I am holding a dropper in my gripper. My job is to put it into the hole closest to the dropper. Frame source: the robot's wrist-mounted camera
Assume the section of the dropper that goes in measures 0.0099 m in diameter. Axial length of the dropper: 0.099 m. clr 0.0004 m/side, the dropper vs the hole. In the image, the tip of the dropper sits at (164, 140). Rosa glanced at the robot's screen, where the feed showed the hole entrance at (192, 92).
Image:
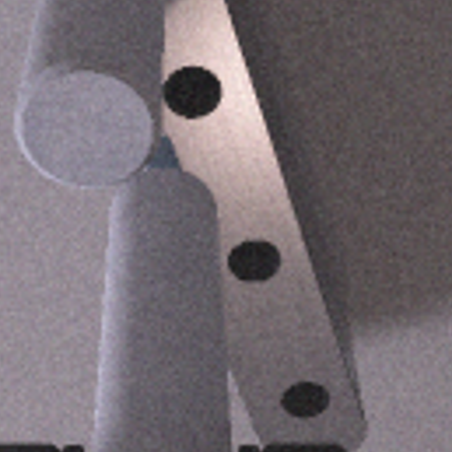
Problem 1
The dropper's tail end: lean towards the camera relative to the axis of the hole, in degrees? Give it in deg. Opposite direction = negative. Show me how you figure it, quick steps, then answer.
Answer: Tip at (164, 140)
50 mm back along its center line: (163, 323)
If it were straight, that would be at (162, 334)
The difference has a component of 10.2 px closer to the camera
At about 5.82 px/mm, that's 10.2 / 5.82 = 1.8 mm
Its tail end leans asin(1.8 / 50) = 2° that way, so its tip points farther from the camera
Answer: 2
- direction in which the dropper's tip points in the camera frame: [0.01, -0.59, 0.81]
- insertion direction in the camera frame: [0.01, -0.61, 0.79]
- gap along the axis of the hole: 17.1 mm
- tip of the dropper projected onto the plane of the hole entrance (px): (165, 90)
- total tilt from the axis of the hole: 2°
